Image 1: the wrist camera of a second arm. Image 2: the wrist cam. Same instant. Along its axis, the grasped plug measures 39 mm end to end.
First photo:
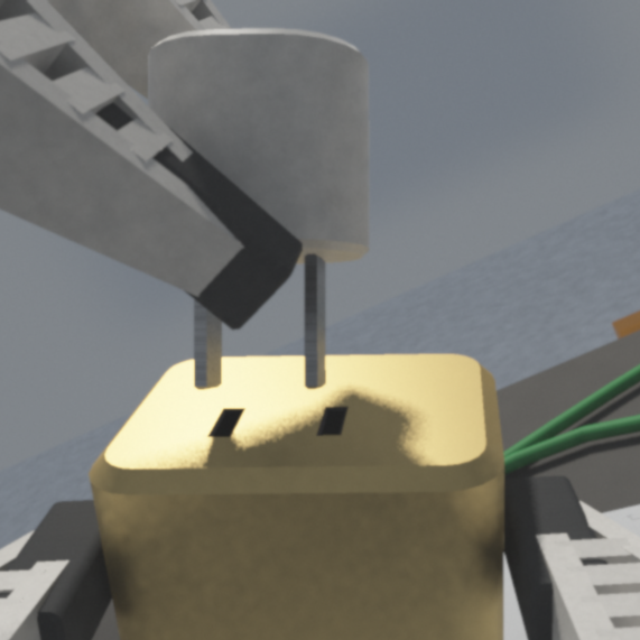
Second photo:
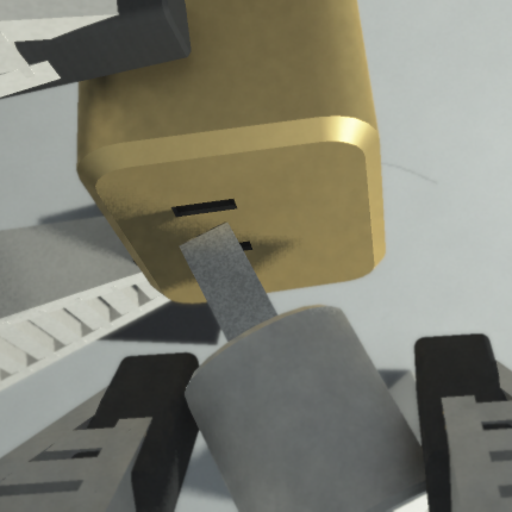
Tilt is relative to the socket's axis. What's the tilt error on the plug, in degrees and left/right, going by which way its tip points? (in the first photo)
6° left
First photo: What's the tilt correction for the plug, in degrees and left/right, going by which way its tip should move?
6° right
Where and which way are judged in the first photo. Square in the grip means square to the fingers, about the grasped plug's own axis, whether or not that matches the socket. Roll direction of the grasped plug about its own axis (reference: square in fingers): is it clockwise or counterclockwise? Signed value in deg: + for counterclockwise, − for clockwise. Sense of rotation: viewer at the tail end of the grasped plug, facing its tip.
0
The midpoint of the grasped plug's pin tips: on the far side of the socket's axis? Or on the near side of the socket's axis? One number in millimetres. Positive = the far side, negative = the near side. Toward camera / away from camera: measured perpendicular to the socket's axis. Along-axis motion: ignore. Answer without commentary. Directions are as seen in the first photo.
0.4
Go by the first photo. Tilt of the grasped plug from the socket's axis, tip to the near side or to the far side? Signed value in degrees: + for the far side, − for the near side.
-21
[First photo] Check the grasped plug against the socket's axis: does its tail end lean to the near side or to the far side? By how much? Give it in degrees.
21 degrees to the far side
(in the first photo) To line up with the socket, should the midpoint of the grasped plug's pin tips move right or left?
Right
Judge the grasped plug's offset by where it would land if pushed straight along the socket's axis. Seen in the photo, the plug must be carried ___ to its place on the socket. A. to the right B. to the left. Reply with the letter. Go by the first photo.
A
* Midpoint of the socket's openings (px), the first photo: (279, 421)
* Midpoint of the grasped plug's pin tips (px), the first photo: (261, 388)
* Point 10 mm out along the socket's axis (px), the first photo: (272, 343)
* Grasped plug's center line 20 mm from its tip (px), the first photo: (261, 218)
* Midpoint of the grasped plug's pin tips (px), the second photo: (213, 254)
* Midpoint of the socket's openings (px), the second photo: (214, 229)
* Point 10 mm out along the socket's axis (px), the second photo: (218, 301)
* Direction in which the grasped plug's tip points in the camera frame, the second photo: [-0.51, -0.77, 0.39]
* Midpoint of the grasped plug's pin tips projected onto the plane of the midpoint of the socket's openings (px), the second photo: (211, 223)
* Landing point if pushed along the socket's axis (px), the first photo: (265, 421)
